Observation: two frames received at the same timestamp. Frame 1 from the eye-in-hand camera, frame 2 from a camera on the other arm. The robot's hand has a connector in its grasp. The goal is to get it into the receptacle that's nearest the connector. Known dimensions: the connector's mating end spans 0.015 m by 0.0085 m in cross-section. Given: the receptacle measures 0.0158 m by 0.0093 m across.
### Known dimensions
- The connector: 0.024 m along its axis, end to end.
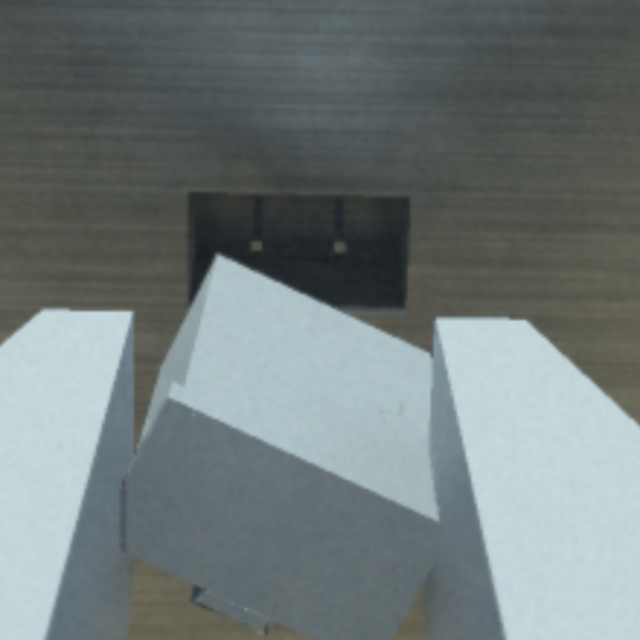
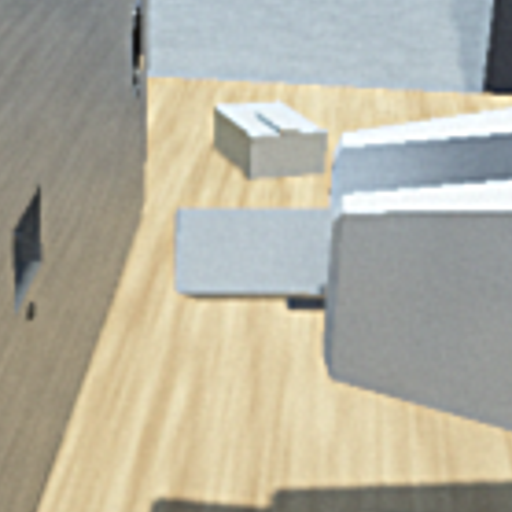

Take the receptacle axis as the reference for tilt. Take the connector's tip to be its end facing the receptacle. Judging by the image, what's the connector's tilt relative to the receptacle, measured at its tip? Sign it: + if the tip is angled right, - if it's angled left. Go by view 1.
2°
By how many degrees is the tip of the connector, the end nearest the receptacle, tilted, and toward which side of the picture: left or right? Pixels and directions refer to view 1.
2° to the right
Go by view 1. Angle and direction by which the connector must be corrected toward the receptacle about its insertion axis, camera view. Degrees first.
24° counterclockwise
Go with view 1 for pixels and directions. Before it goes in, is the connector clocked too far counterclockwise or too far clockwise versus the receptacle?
clockwise
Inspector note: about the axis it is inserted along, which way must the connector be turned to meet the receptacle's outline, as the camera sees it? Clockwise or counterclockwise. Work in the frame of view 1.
counterclockwise
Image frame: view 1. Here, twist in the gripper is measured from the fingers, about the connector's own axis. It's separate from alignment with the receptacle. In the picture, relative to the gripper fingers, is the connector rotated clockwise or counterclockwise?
It's rotated clockwise.
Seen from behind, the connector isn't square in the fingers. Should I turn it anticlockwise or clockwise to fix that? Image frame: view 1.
anticlockwise
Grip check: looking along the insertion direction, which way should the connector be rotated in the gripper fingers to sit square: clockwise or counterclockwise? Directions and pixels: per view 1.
Counterclockwise
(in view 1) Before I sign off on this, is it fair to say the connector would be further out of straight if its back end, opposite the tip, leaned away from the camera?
No
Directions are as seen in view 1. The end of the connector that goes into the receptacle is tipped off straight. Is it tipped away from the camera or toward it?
away
